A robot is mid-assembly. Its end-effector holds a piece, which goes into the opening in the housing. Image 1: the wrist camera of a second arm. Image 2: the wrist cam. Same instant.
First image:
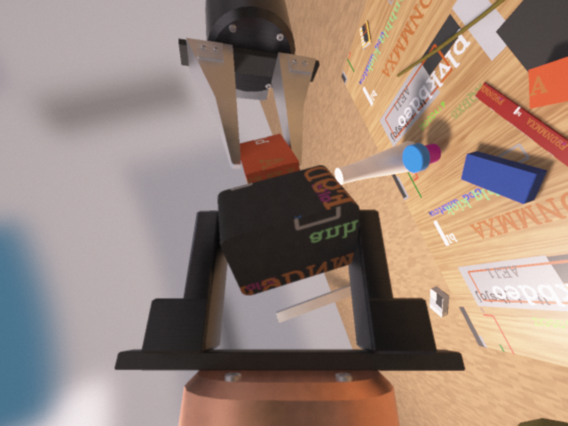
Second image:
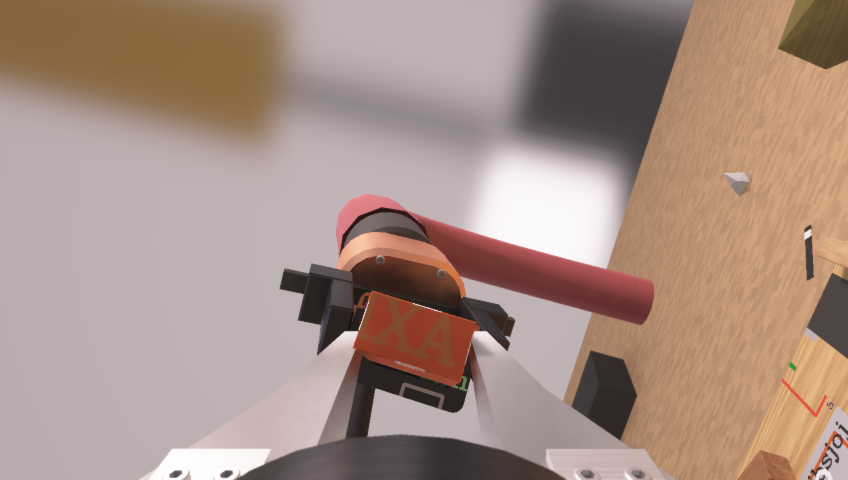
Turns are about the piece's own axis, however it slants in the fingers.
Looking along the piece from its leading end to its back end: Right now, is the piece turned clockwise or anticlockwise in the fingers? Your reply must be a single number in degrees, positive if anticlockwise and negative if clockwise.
17
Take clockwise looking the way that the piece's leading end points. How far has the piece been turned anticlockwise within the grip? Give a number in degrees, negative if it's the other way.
-17
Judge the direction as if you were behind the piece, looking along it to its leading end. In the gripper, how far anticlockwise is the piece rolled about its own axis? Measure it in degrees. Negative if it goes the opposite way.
-17
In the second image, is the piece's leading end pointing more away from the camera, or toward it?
away
